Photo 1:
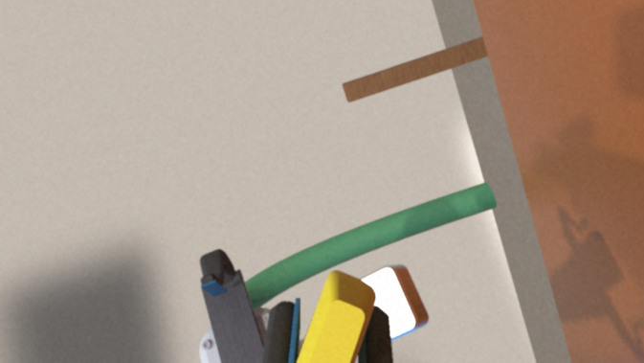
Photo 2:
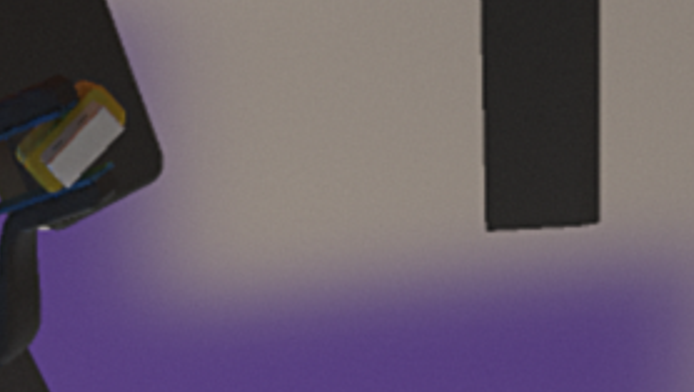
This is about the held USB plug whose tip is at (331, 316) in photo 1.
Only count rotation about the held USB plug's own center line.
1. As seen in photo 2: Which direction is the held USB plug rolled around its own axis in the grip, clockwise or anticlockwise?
anticlockwise

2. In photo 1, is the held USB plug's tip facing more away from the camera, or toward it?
away

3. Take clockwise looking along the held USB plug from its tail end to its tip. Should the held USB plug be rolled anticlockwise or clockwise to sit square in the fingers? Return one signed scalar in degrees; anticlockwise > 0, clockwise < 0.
19
